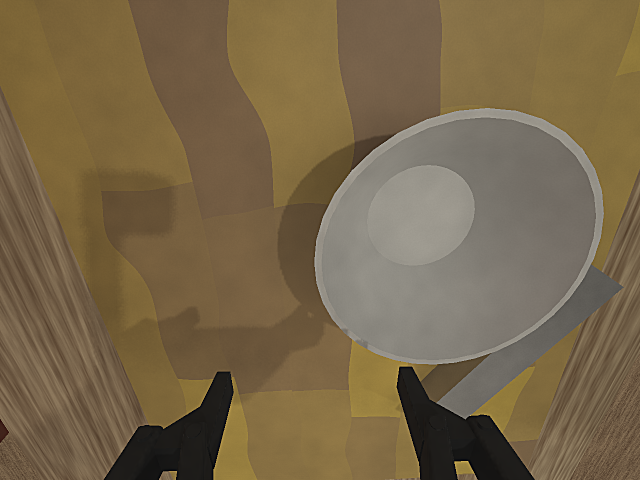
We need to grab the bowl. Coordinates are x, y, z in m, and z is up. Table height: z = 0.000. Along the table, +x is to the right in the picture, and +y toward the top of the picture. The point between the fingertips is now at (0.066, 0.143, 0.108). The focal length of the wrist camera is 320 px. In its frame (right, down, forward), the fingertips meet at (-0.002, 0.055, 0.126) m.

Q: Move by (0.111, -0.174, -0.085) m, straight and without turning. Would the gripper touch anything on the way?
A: No

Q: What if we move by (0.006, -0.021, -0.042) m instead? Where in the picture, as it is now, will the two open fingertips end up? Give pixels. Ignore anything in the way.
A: (264, 344) and (384, 341)

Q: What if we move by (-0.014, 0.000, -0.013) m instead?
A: (204, 357) and (357, 353)

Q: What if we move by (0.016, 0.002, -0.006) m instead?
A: (275, 365) and (434, 361)

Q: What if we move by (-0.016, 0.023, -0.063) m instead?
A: (221, 254) and (343, 252)

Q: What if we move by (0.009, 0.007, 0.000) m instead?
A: (254, 368) and (423, 364)

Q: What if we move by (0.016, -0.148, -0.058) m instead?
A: (293, 457) and (379, 455)

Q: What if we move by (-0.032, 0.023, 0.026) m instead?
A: (88, 401) and (318, 395)
